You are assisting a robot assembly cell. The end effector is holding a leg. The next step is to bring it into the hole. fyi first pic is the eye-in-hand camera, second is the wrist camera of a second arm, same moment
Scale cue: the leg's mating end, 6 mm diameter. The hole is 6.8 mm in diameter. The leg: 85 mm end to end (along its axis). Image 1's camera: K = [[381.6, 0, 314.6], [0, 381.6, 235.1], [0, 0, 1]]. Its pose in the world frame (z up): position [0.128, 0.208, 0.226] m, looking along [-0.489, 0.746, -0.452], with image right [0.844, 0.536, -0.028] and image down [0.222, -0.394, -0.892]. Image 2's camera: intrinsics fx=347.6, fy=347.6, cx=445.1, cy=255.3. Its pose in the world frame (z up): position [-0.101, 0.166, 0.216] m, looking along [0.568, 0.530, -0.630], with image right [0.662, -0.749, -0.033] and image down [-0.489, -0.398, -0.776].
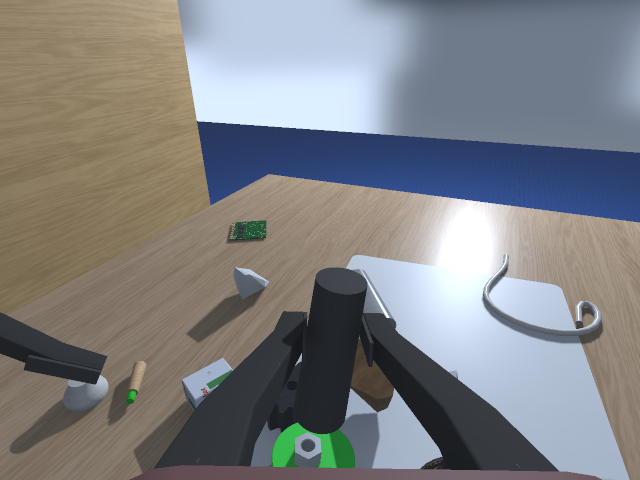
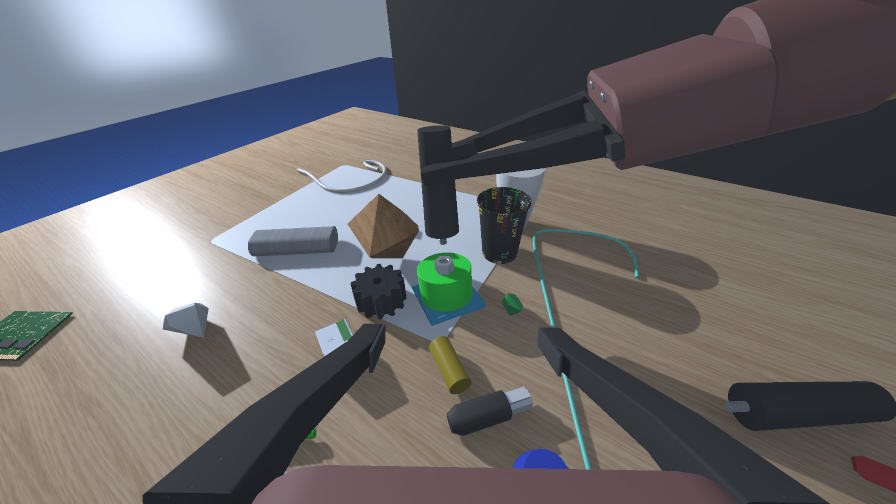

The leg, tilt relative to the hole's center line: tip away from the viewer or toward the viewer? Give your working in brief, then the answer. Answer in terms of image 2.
Tip at (443, 243)
50 mm back along its center line: (438, 181)
If it were straight, that would be at (437, 182)
The difference has a component of 1.6 px away from the viewer
At about 0.53 px/mm, that's 1.6 / 0.53 = 3.0 mm
Its back end leans asin(3.0 / 50) = 3° that way, so its tip points toward the viewer
Answer: toward
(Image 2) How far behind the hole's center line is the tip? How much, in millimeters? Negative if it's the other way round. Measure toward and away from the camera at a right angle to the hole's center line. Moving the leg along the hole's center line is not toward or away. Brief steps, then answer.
Image 2: tip at (443, 243), hole at (443, 260)
Image 1: tip at (317, 426), hole at (308, 445)
Let g be the gap along the axis, d the offset away from image 2's camera, and s the offset to the right in image 2
s ≈ 0.8 mm
In image 2 it looks 13.7 mm out along the axis: 0.82 g + 0.57 d = 13.7
In image 1 it looks 3.9 mm across the axis (right is positive): 0.96 d + 0.26 s = 3.9
Solving: g = 14.0 mm, d = 3.8 mm
Answer: 3.8
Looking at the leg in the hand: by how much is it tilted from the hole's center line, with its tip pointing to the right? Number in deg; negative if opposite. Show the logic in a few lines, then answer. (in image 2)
Tip at (443, 243)
50 mm back along its center line: (438, 181)
If it were straight, that would be at (437, 182)
The difference has a component of 0.6 px to the right
At about 1.42 px/mm, that's 0.6 / 1.42 = 0.4 mm
Its back end leans asin(0.4 / 50) = 0° that way
Answer: 0
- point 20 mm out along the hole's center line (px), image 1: (310, 417)
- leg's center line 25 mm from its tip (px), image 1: (323, 389)
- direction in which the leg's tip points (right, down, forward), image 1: [-0.12, 0.91, 0.40]
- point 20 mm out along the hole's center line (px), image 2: (441, 239)
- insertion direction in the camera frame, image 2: [0.07, 0.83, 0.55]
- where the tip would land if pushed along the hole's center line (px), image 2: (444, 258)
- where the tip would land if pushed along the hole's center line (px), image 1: (315, 445)
